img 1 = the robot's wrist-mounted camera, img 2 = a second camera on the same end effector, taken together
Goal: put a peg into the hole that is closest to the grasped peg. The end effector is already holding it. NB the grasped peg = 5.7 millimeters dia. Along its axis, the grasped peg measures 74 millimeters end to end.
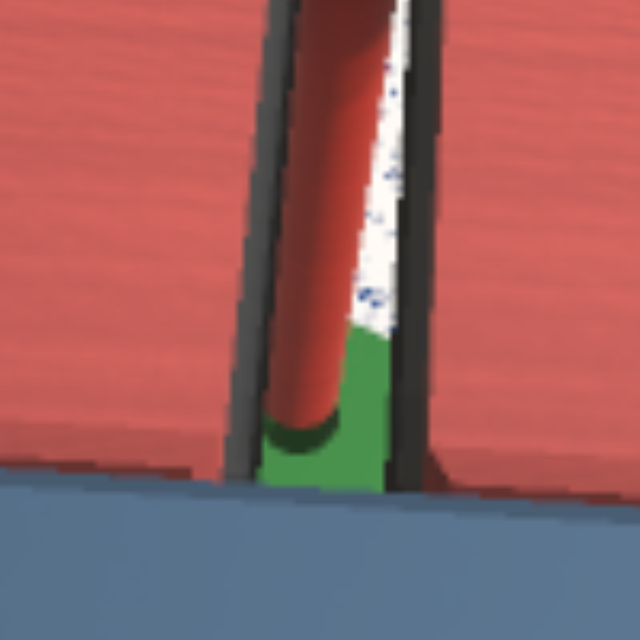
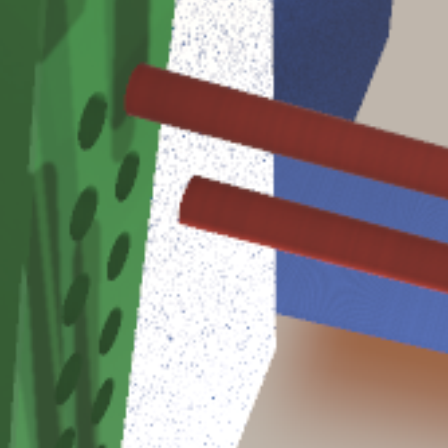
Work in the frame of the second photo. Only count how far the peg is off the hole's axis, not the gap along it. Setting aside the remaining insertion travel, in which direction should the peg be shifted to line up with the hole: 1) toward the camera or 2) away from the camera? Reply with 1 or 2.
2

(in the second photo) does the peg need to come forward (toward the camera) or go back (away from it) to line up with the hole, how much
back, 0.8 mm

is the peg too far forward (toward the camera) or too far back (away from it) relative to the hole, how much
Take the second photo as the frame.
too far forward, 0.8 mm

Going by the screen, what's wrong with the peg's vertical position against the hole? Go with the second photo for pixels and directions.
It's low

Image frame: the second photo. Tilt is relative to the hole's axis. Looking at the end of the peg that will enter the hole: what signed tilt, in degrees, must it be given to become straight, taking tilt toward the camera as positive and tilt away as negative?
-2°

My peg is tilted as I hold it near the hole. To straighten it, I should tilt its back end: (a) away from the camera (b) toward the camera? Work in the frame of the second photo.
b

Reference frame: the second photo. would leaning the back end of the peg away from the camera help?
no
